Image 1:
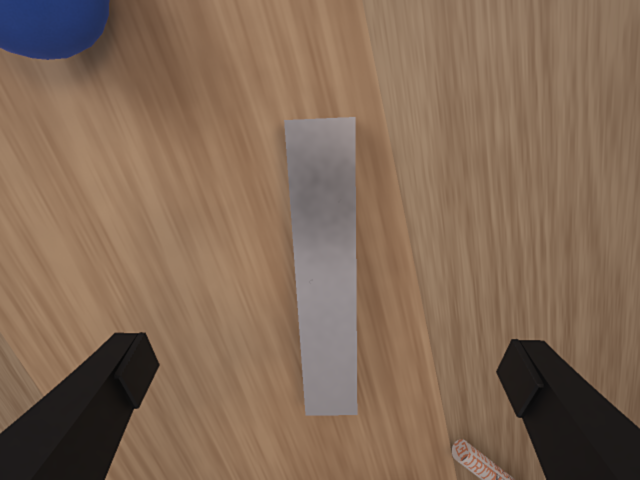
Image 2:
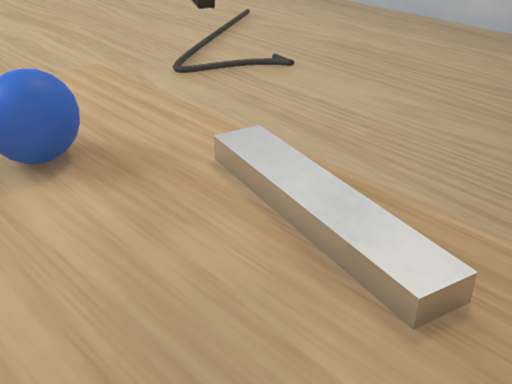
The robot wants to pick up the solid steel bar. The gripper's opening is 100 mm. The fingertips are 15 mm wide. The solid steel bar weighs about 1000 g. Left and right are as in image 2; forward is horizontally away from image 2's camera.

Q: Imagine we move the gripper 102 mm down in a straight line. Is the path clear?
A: Yes.
